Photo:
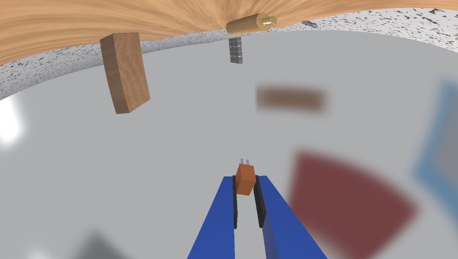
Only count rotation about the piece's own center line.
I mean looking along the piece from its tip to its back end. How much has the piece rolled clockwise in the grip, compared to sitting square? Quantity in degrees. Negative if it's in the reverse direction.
-14
